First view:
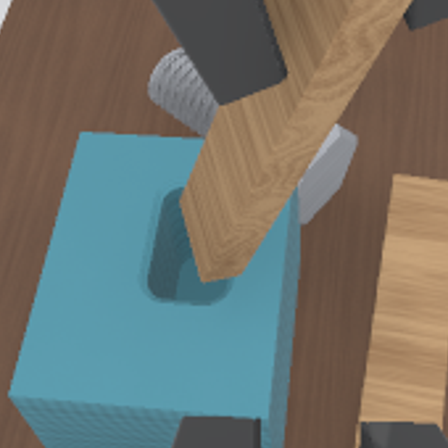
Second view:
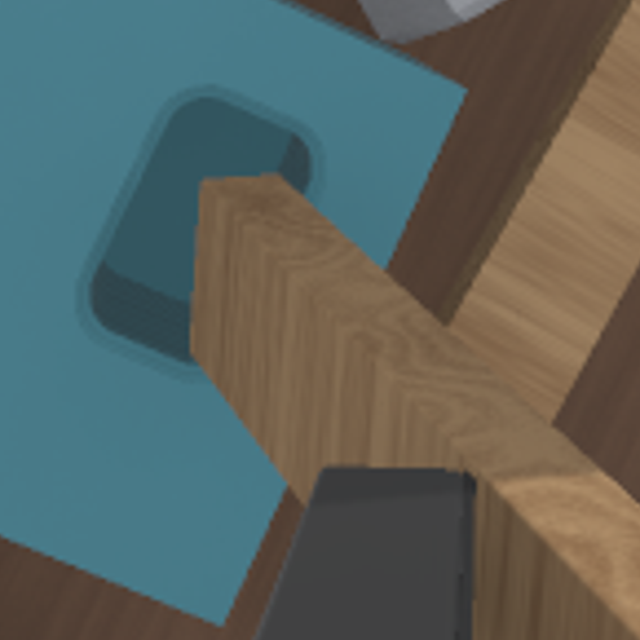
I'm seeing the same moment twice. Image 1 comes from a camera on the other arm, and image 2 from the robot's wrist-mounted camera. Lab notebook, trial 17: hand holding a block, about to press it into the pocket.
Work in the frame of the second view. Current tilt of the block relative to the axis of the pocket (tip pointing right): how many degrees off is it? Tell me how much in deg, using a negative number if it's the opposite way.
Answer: -15
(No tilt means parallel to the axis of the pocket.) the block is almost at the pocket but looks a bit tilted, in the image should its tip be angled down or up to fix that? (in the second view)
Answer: its tip should be angled down.
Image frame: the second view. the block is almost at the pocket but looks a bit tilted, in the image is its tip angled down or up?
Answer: its tip is angled up.
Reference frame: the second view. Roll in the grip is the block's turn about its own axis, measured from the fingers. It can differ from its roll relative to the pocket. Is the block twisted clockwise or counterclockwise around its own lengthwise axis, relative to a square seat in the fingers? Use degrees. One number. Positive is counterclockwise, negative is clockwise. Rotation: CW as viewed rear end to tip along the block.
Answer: -3
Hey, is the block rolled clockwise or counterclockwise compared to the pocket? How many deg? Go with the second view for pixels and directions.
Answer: Counterclockwise, 24°
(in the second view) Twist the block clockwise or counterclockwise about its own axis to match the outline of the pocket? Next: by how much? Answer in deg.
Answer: Clockwise, 24°
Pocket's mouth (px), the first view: [192, 238]
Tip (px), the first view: [210, 236]
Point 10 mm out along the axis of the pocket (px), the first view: [186, 210]
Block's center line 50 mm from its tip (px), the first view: [285, 89]
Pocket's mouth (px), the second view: [202, 232]
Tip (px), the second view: [235, 263]
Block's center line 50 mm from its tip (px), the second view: [461, 515]
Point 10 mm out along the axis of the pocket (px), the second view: [205, 252]
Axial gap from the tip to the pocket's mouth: 2.9 mm
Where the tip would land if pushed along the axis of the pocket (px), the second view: [233, 257]
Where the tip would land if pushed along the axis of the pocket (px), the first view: [211, 244]
